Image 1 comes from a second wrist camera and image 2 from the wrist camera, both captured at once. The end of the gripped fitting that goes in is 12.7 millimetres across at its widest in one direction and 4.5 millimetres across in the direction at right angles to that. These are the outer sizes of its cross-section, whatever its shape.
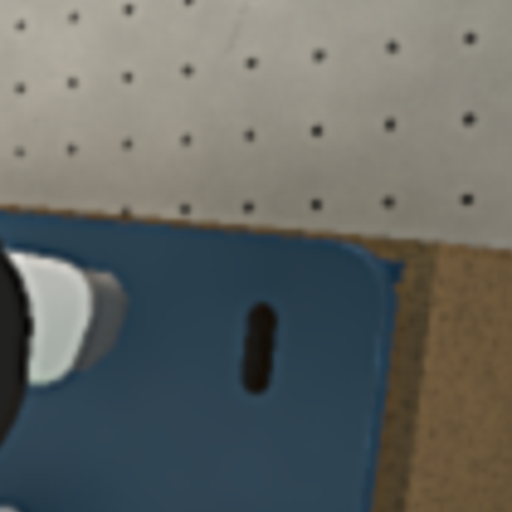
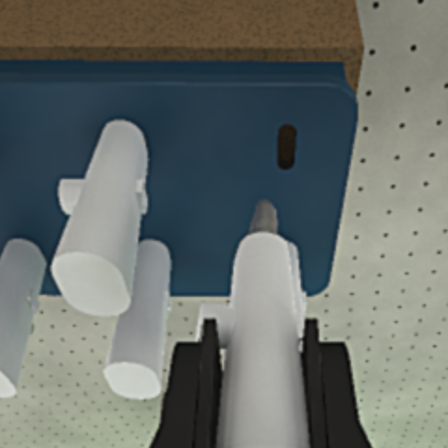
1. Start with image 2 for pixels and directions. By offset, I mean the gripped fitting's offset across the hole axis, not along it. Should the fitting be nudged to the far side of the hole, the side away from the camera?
Yes
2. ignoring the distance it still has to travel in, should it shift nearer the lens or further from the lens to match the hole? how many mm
further from the lens, 3.3 mm
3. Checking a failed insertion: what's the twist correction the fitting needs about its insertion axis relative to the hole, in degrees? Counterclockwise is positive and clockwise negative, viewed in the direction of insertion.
15°
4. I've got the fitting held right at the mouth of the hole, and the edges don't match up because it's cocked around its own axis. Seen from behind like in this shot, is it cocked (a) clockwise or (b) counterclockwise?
a
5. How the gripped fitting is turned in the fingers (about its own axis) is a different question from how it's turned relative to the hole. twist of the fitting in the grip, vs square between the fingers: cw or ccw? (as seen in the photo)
cw
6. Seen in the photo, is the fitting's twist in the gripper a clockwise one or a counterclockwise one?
It's a clockwise twist.
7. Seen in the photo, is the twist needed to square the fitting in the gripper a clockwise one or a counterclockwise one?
It's a counterclockwise twist.
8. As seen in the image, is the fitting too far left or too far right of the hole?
Too far left
